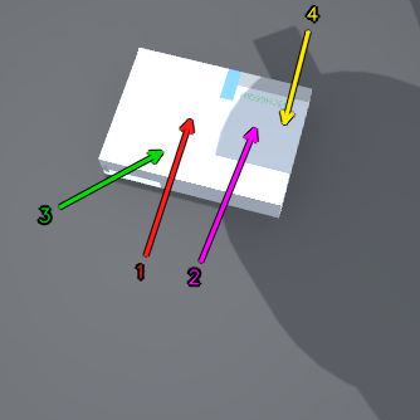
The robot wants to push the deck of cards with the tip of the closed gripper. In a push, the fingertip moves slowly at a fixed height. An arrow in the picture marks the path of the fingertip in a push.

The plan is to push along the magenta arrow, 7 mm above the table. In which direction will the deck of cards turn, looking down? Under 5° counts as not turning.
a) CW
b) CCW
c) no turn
b
